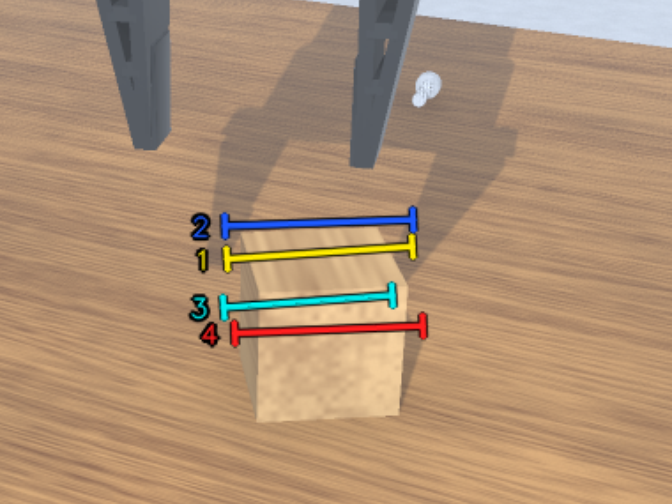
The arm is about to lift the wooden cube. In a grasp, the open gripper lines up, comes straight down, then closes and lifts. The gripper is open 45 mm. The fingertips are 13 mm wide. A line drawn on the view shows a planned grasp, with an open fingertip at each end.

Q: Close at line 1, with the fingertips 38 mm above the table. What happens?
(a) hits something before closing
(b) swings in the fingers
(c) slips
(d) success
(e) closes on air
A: e
